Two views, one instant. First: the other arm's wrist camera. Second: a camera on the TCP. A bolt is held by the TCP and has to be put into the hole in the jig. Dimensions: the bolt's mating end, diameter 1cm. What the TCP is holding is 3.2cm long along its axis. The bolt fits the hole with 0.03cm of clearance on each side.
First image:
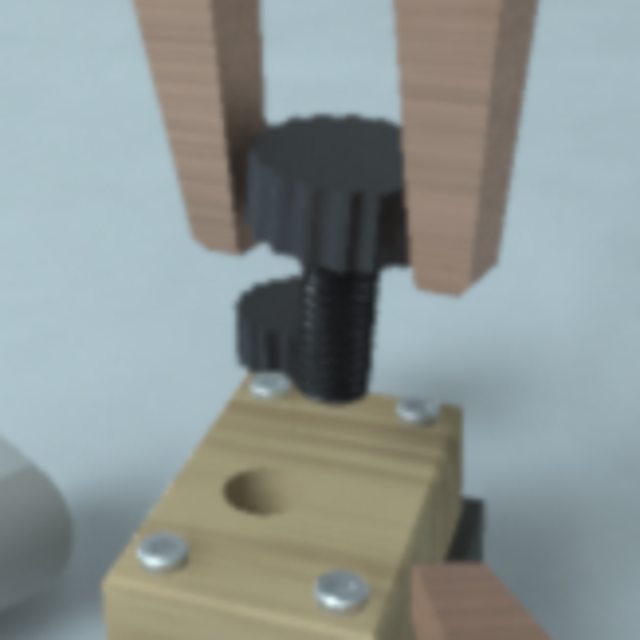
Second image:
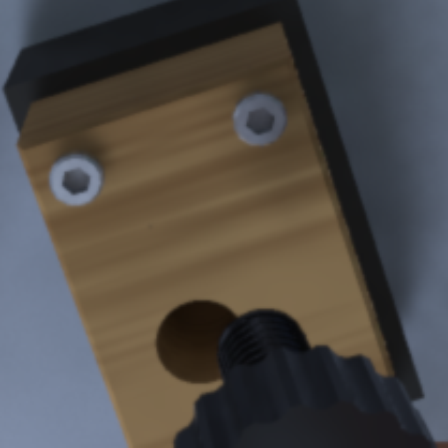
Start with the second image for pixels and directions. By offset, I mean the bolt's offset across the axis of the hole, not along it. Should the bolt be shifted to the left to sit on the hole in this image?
Yes

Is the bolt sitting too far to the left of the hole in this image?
No

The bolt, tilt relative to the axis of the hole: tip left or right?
left

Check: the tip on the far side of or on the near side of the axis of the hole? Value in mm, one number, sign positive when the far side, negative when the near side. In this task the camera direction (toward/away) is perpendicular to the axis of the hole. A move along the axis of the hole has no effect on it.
-5.9

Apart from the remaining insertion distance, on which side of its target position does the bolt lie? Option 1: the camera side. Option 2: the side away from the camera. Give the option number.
1
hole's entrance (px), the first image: [263, 491]
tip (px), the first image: [331, 385]
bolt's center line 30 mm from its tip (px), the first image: [349, 168]
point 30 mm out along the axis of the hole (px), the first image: [258, 277]
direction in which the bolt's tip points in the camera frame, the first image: [-0.03, 0.94, 0.34]
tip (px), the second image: [261, 349]
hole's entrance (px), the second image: [201, 342]
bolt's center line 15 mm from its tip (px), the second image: [285, 423]
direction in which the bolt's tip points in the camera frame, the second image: [-0.18, -0.18, 0.97]
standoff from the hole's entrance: 14.4 mm
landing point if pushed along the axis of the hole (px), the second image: [255, 290]
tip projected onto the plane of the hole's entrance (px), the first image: [332, 485]
